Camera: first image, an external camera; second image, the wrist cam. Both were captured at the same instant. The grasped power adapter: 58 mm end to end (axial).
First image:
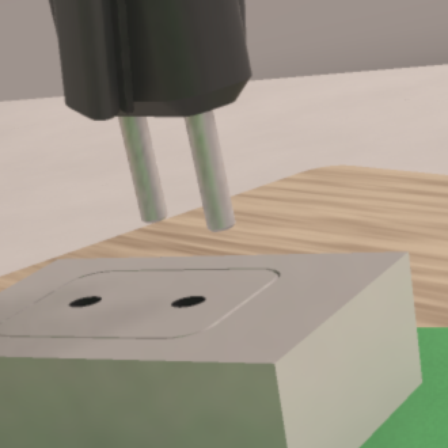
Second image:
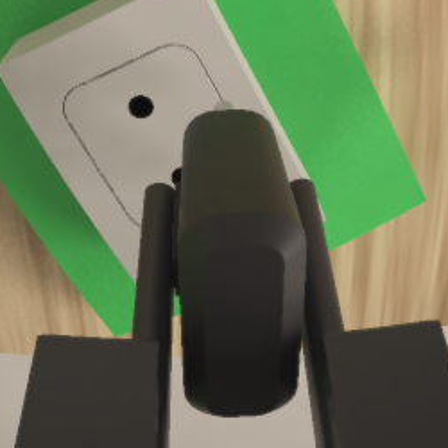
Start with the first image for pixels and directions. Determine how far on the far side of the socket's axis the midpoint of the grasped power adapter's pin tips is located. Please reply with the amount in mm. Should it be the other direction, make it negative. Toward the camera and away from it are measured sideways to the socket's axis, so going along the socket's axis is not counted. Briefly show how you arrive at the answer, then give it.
The first image: tip at (187,224), socket at (135,301)
The second image: tip at (224,153), socket at (162,143)
Let g be the gap along the axis, d the offset away from the first image's camera, and s the offset to the right in the first image
s ≈ 10.1 mm
In the first image it looks 10.2 mm out along the axis: 0.96 g + 0.28 d - 0.01 s = 10.2
In the second image it looks 1.6 mm out along the axis: 0.44 g - 0.81 d + 0.4 s = 1.6
Solving: g = 8.5 mm, d = 7.6 mm
Answer: 7.6

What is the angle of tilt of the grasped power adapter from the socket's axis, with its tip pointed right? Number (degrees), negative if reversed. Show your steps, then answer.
Tip at (187,224)
30 mm back along its center line: (144,26)
If it were straight, that would be at (153,24)
The difference has a component of 8.4 px left
At about 6.8 px/mm, that's 8.4 / 6.8 = 1.2 mm
Its rear end leans asin(1.2 / 30) = 2° that way, so its tip points right
Answer: 2

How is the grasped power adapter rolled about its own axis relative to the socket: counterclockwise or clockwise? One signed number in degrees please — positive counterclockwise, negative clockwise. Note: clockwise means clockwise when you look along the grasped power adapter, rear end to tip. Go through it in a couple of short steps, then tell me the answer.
Across its tip, its midline runs from (176,228) to (198,220)
Matched to the socket, that would run from (181,228) to (194,220)
So it's rolled about 26° clockwise
Answer: -26

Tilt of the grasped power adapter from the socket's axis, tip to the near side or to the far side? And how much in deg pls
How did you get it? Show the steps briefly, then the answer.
If it were straight, the grasped power adapter would be seen about 76° from end-on
It's seen about 77° from end-on
Its rear end leans 77 - 76 = 1° to the far side, so its tip points to the near side
Answer: Near side, 1°
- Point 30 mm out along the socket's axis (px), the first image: (97,104)
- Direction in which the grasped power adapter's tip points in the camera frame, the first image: [0.22, 0.89, 0.41]
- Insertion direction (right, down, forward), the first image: [0.18, 0.89, 0.43]
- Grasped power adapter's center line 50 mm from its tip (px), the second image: (239,303)
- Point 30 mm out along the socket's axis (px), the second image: (159,217)
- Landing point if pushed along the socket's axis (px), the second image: (221,135)
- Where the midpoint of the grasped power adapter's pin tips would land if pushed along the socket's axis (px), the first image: (196,276)
